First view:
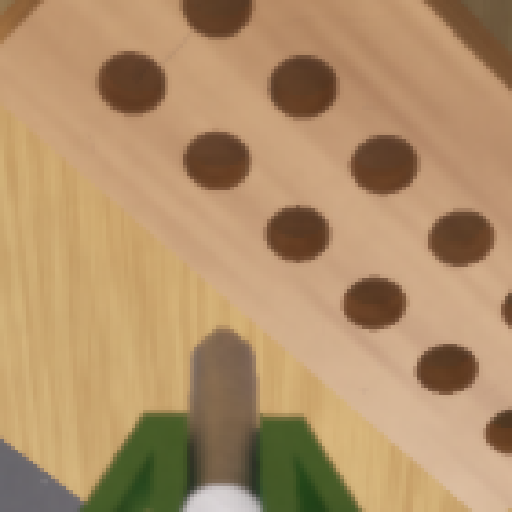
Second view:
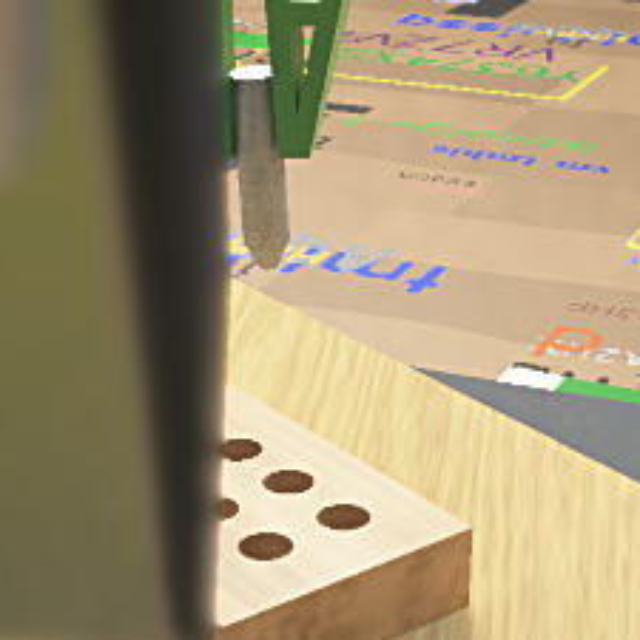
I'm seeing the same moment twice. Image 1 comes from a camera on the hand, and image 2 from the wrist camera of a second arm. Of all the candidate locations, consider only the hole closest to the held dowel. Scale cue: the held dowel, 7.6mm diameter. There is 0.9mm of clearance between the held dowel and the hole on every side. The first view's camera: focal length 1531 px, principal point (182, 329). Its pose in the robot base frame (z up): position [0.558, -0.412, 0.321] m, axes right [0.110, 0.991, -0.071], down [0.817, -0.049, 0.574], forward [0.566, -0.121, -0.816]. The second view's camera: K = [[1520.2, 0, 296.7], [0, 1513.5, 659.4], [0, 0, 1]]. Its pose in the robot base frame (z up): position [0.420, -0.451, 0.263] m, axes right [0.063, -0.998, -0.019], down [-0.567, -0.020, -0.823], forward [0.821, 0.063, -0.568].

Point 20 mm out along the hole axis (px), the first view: (208, 238)
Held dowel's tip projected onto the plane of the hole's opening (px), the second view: (275, 475)
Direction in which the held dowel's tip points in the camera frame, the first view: [0.03, -0.58, 0.82]
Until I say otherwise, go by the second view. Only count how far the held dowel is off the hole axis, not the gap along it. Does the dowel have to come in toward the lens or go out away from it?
in
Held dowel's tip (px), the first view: (223, 337)
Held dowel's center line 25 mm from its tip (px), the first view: (222, 478)
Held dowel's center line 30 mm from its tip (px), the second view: (254, 76)
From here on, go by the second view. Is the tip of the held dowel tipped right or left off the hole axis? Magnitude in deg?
Right, 2°
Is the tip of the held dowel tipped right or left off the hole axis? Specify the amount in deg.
Right, 2°
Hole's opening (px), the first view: (217, 161)
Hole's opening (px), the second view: (288, 481)
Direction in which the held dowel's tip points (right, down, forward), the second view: [0.06, 0.83, 0.56]
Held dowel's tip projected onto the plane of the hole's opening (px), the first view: (237, 175)
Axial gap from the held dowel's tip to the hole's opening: 38.5 mm
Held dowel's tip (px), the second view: (268, 266)
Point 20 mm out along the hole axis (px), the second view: (285, 377)
